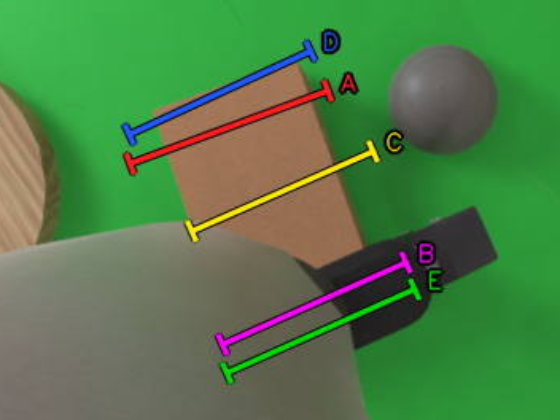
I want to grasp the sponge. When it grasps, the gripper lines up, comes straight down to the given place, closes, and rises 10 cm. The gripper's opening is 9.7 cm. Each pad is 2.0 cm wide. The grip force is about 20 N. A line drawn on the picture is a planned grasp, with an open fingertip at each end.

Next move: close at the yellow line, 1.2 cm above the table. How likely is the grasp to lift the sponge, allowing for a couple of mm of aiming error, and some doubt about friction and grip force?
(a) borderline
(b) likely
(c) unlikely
b
